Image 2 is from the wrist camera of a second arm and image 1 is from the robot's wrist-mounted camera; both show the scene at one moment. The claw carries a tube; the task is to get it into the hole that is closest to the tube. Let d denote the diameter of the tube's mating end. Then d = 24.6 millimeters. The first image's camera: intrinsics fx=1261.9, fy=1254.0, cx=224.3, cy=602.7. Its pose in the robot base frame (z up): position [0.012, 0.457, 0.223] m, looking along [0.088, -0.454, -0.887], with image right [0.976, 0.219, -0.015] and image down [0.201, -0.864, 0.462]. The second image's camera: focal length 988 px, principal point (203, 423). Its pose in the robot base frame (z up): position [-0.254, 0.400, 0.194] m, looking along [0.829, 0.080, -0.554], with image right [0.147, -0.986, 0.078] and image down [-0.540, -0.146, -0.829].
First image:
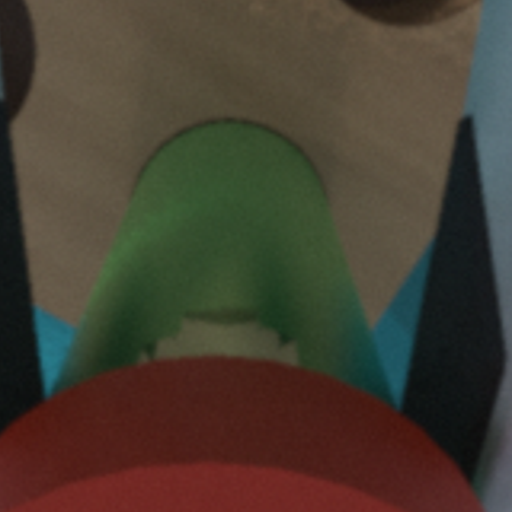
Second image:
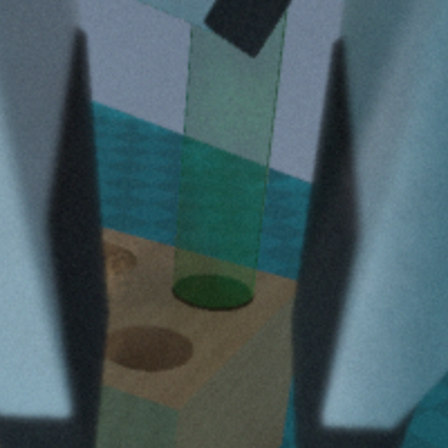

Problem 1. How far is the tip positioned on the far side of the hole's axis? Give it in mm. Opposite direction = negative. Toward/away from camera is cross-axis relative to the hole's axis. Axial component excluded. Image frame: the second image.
0
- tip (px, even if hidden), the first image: (229, 225)
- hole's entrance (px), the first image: (228, 225)
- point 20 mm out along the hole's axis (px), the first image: (226, 260)
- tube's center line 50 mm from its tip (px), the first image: (225, 336)
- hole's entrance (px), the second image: (213, 292)
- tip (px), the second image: (213, 291)
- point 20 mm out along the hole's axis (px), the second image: (218, 230)
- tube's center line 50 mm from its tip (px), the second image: (228, 126)
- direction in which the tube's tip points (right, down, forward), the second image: [-0.08, 0.83, 0.55]
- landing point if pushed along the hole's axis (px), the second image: (213, 292)
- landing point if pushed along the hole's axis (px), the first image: (229, 225)
